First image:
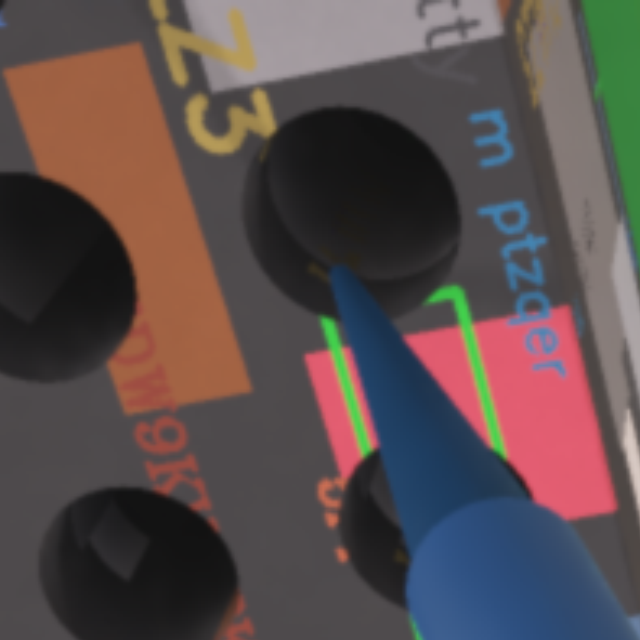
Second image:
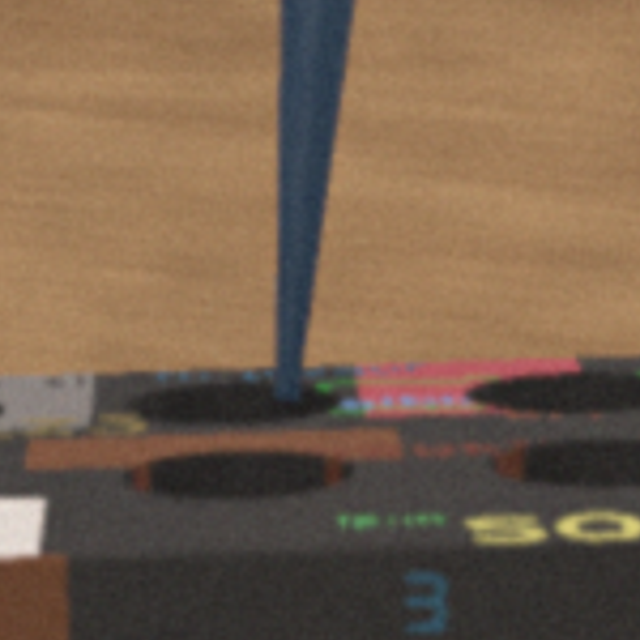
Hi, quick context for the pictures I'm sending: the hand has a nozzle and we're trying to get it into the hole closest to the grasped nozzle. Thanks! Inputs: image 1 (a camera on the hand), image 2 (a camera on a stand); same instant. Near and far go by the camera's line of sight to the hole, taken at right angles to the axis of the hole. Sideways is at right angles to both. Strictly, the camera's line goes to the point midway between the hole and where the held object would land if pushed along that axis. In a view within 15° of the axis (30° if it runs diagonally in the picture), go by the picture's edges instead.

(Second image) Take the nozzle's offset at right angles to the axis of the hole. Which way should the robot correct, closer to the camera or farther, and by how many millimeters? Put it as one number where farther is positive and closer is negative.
+2 mm
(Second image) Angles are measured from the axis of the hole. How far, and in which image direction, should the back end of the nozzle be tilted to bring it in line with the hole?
4.6° to the left
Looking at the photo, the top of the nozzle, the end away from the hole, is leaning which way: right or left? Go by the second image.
right
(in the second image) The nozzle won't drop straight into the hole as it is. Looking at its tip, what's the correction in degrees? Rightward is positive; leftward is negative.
+4.6°
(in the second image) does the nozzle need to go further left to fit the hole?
yes
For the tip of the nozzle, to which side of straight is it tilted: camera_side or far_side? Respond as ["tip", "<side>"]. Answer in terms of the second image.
["tip", "camera_side"]
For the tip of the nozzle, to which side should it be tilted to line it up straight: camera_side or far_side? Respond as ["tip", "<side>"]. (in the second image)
["tip", "far_side"]
